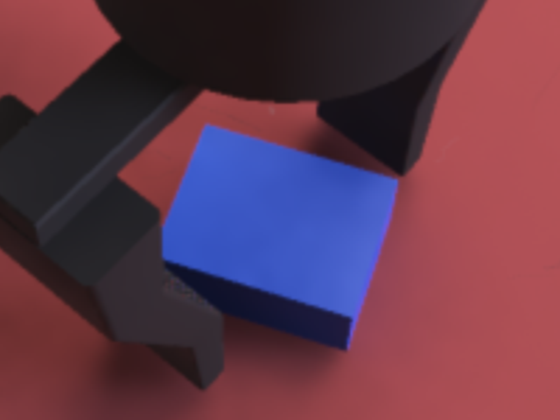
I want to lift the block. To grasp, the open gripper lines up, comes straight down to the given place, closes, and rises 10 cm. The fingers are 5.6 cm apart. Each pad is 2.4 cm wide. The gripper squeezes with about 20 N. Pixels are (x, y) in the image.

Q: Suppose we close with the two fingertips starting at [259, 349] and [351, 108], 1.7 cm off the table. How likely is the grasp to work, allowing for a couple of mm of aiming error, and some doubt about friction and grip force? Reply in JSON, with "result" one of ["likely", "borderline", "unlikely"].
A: {"result": "borderline"}
